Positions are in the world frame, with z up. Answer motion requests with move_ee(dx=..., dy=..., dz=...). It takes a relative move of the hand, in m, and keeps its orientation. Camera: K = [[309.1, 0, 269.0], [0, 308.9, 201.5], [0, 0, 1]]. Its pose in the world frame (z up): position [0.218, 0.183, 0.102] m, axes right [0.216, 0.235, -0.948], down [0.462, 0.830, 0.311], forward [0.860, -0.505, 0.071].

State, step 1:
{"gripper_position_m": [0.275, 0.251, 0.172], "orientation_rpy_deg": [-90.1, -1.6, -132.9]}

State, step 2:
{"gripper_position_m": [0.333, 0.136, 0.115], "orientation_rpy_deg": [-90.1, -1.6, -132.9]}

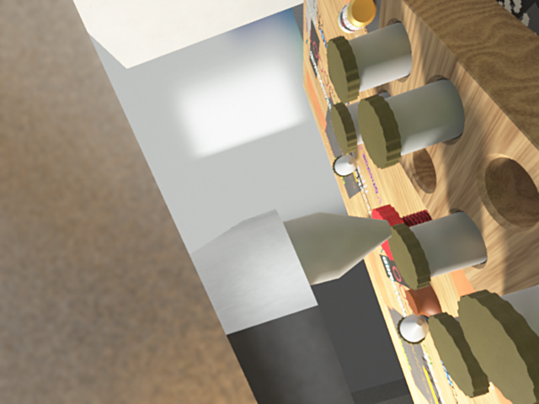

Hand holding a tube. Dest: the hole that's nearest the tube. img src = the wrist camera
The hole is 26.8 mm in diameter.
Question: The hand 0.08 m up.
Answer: move_ee(dx=0.000, dy=0.000, dz=0.080)
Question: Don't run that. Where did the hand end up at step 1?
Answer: [0.275, 0.251, 0.172]
